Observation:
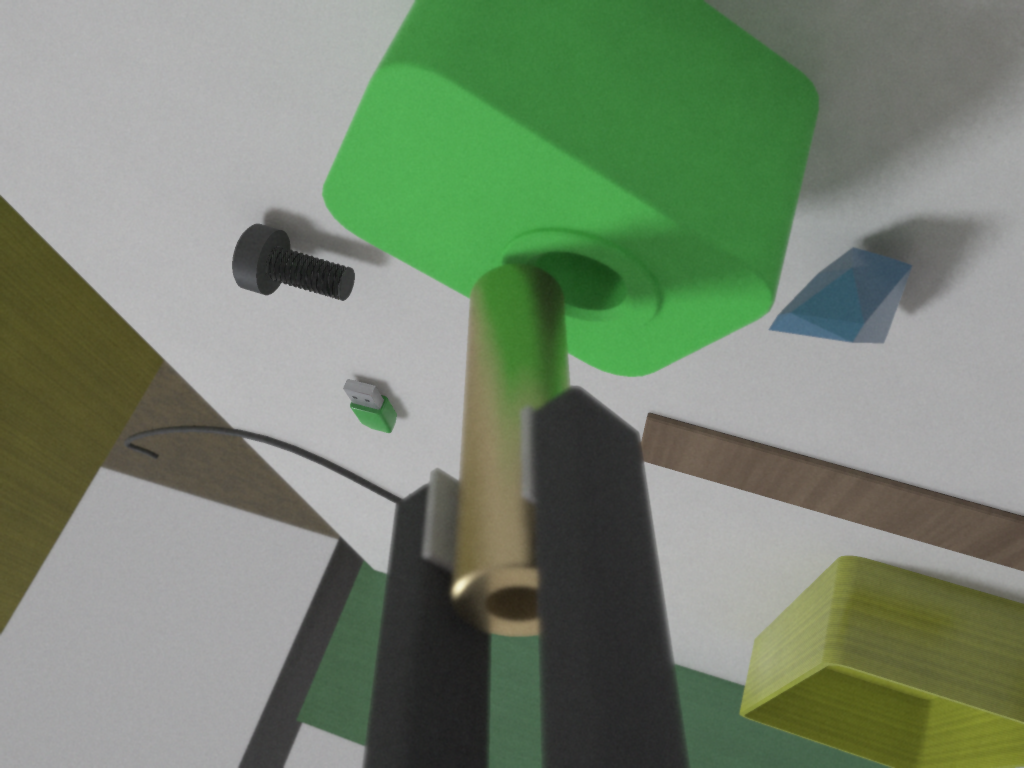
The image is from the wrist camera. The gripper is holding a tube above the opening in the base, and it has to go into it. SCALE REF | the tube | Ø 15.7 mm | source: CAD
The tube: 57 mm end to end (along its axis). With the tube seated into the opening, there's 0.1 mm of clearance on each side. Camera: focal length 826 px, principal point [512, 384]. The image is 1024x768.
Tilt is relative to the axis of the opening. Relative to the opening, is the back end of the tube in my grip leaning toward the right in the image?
Yes

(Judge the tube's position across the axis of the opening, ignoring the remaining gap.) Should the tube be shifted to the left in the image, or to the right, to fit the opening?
It should be shifted to the right.

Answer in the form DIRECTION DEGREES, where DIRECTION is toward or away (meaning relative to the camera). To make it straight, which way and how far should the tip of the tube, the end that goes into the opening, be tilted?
toward 23

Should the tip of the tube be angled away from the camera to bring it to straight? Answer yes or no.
no

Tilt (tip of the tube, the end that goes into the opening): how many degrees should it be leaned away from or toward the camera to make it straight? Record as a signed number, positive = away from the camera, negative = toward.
-23°

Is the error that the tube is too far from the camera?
Yes
